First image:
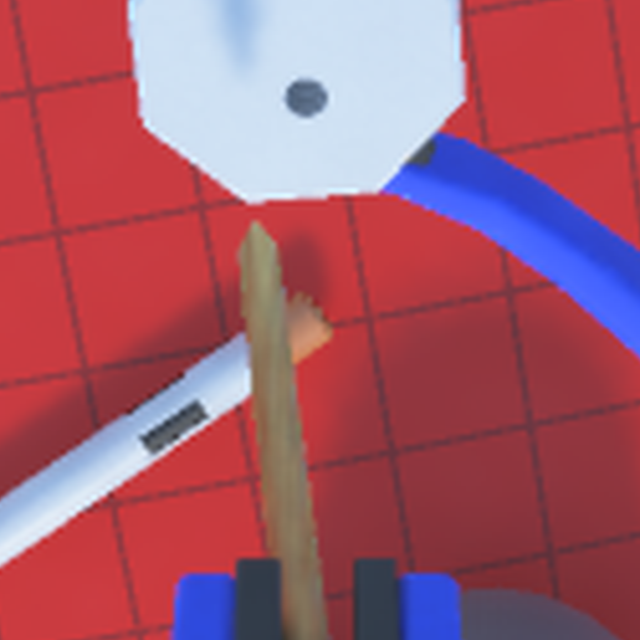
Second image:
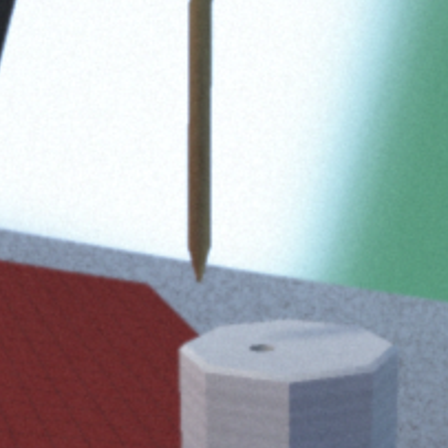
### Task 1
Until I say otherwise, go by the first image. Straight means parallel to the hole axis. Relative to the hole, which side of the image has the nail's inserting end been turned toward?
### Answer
Left

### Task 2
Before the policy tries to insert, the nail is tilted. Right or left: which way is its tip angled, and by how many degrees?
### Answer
Left, 4.3 degrees

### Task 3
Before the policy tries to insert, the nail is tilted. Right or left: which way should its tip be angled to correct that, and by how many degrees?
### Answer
Right, 4.3 degrees

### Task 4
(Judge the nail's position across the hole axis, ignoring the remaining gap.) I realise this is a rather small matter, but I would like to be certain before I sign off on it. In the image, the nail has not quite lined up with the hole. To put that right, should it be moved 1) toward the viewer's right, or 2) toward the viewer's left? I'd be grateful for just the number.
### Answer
1

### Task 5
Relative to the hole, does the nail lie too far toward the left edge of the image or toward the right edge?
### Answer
It lies too far toward the left edge.

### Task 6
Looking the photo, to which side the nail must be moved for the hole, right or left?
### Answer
Right

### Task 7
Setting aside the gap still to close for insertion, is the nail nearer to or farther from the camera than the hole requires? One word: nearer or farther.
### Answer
farther

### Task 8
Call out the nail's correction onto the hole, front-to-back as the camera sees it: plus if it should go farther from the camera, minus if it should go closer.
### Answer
-7 mm
